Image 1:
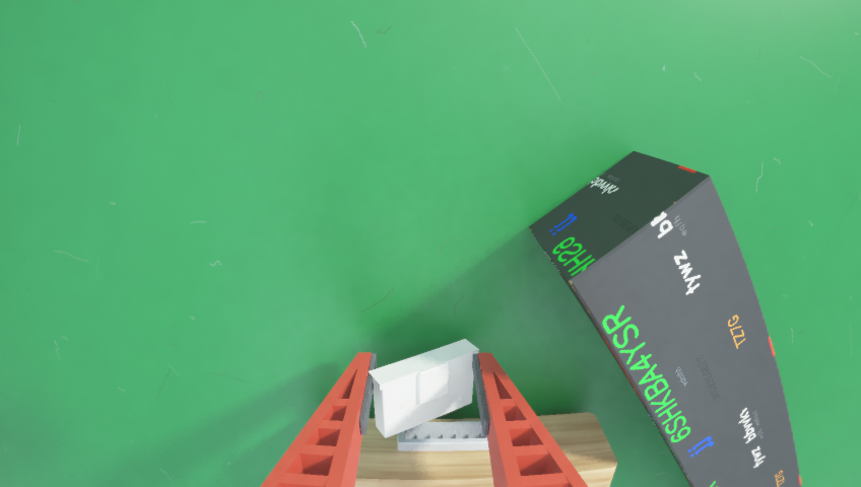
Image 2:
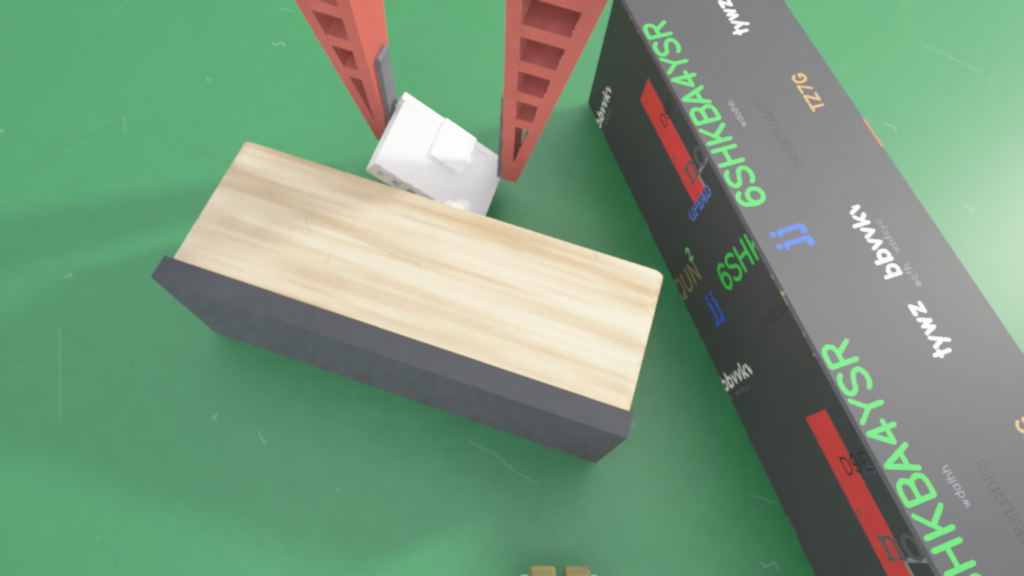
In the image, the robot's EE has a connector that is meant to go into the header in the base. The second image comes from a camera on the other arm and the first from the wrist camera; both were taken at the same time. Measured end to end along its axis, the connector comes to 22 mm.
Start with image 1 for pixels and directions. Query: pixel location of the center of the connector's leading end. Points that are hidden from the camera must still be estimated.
[425, 414]

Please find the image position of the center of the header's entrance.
[454, 431]

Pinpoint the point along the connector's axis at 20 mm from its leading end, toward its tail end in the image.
[425, 364]

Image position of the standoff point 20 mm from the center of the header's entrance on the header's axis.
[457, 382]

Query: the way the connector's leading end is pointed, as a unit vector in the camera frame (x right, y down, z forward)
[0.00, 0.93, 0.36]

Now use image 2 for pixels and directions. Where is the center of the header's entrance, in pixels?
[450, 230]

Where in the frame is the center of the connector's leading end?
[424, 200]

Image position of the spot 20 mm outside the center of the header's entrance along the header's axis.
[476, 167]

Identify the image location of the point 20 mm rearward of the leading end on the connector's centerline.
[451, 138]

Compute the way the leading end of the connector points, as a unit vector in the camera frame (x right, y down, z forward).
[-0.32, 0.88, -0.35]

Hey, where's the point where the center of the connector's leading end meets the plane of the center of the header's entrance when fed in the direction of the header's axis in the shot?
[415, 221]

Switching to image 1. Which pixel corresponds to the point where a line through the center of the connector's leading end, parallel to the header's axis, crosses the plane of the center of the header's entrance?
[425, 429]

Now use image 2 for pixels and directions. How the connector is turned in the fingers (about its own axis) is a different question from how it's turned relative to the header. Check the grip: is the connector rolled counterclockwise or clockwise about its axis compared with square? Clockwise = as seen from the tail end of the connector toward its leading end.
Counterclockwise

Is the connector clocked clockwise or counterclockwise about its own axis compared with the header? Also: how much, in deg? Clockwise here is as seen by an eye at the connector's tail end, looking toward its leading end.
Counterclockwise, 32 degrees

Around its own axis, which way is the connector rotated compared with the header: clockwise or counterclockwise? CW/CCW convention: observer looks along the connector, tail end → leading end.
Counterclockwise

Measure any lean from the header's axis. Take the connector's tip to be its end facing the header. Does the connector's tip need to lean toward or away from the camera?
It needs to lean toward the camera.

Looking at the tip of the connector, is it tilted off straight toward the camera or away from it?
Away
